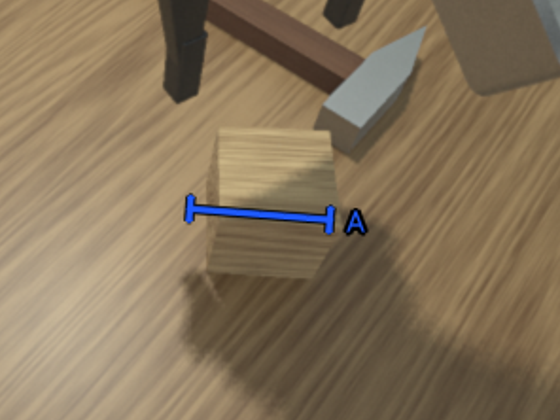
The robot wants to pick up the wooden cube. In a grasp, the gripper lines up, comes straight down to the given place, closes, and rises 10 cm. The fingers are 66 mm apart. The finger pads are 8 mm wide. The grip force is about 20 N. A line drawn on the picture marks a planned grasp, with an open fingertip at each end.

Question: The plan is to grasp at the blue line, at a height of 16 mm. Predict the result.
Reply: It's held firmly, and lifts cleanly.
